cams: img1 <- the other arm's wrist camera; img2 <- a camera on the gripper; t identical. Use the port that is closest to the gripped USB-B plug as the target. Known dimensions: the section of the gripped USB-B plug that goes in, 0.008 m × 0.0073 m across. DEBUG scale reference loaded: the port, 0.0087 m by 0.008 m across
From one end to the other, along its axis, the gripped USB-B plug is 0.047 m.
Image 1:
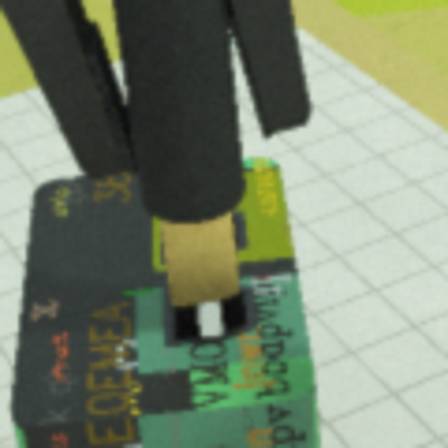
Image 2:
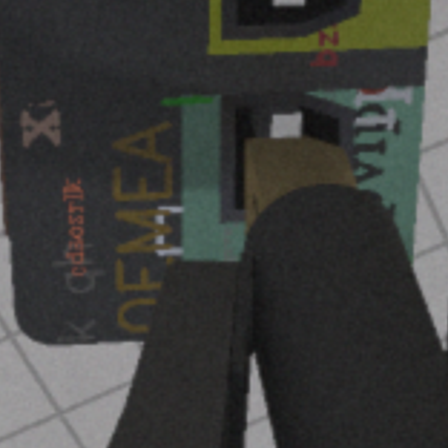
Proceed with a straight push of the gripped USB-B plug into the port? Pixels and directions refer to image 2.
Yes. It's lined up and straight, so slide it straight in.
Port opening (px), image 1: (209, 311)
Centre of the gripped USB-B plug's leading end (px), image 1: (204, 282)
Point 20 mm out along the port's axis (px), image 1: (190, 157)
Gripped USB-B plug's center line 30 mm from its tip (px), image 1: (174, 35)
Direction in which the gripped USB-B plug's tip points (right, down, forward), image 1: [0.11, 0.85, 0.51]
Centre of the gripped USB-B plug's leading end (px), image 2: (293, 182)
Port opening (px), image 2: (287, 157)
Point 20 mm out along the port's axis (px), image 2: (329, 296)
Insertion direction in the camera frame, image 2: [-0.15, -0.56, 0.82]
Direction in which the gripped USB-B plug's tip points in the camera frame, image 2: [-0.15, -0.56, 0.82]
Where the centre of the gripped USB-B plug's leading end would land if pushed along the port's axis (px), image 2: (286, 157)
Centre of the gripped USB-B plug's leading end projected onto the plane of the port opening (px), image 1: (208, 312)
